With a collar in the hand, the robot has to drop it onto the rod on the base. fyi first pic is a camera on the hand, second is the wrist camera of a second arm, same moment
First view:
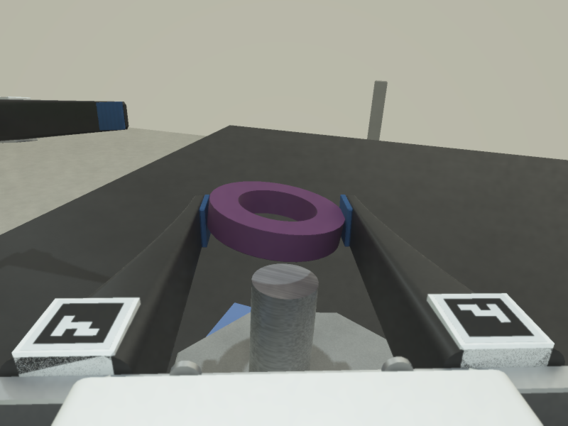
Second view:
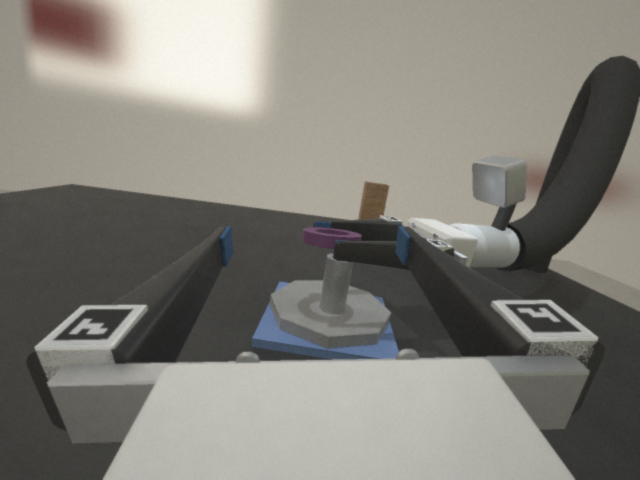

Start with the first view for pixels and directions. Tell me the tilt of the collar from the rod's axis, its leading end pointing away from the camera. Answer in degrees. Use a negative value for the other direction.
0

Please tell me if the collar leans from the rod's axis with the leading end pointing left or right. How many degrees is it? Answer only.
Left, 6°

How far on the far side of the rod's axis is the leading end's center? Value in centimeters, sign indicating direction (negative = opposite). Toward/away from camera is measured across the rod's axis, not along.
1.29

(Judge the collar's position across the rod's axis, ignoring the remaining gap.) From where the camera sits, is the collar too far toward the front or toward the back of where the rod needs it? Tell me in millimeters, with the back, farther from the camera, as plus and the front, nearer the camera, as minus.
+12.9 mm

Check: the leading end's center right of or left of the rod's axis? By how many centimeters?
Left, 0.54 cm

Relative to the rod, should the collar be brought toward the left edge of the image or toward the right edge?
It should be brought toward the right edge.
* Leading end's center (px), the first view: (273, 229)
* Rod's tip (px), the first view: (285, 280)
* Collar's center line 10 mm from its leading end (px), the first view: (277, 204)
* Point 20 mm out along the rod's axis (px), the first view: (288, 230)
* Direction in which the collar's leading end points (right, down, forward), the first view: [-0.16, 0.91, 0.37]
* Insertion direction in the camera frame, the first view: [-0.05, 0.92, 0.38]
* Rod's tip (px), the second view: (340, 257)
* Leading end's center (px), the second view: (331, 243)
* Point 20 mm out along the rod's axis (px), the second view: (343, 236)
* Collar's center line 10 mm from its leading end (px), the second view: (332, 232)
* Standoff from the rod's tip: 1.43 cm
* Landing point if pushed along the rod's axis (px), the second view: (328, 259)
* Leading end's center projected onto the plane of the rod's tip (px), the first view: (272, 262)

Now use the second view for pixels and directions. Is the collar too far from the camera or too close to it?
Too close to the camera, by 9.6 mm.
